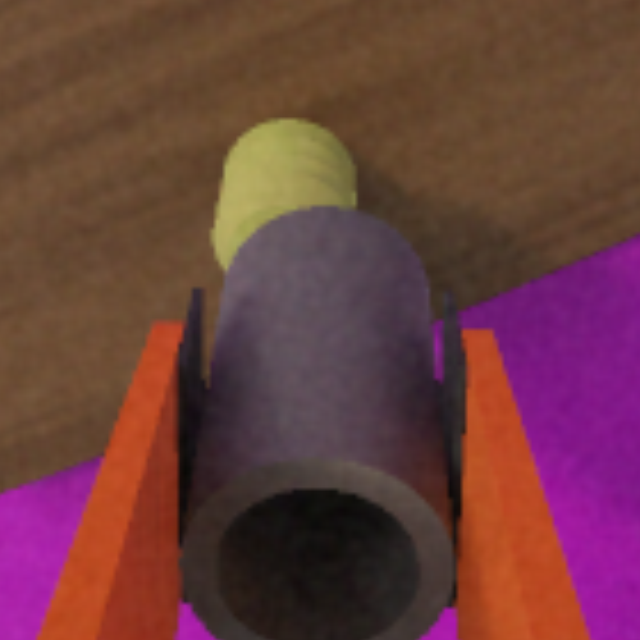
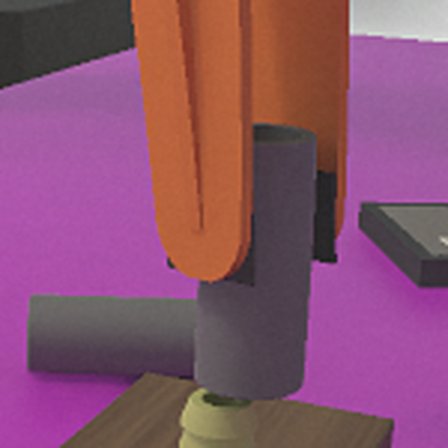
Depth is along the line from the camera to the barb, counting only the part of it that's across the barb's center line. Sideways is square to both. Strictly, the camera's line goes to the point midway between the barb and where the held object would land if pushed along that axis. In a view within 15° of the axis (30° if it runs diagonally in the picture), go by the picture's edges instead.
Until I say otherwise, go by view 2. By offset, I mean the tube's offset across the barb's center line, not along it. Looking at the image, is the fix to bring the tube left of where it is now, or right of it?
The fix is to bring it left.
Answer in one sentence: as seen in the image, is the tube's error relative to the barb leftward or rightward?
Its error is rightward.
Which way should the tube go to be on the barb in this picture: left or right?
left
